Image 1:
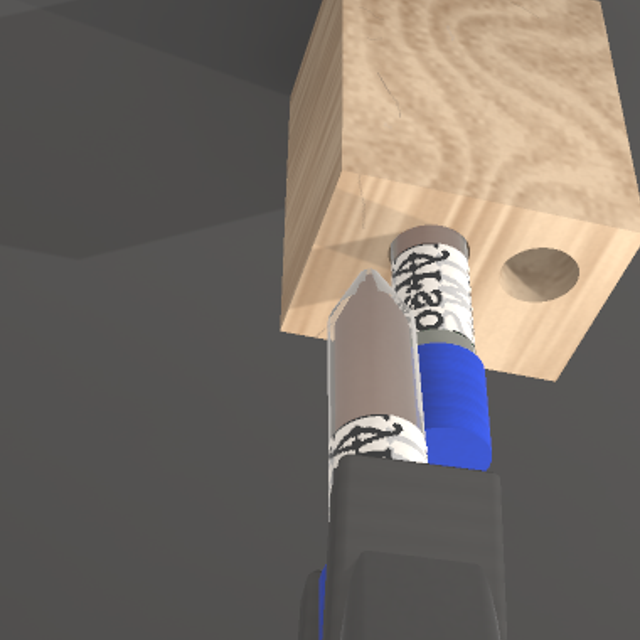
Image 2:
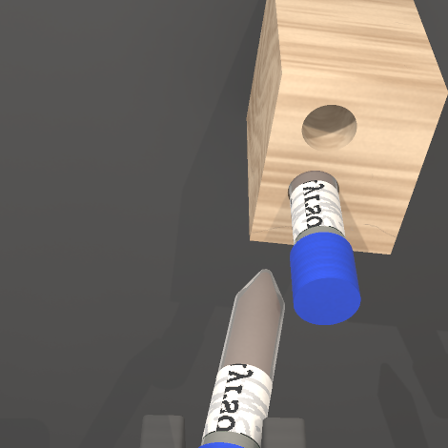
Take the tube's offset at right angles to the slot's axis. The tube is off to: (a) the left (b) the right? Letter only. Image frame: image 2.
a

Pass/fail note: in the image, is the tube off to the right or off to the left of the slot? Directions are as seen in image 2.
Off to the left

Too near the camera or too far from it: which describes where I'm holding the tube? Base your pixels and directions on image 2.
Too far from it.

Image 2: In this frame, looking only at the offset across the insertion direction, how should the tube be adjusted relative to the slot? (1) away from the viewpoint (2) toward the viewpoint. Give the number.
2

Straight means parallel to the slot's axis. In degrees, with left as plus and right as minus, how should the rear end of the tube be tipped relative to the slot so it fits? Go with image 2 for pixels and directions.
-9°
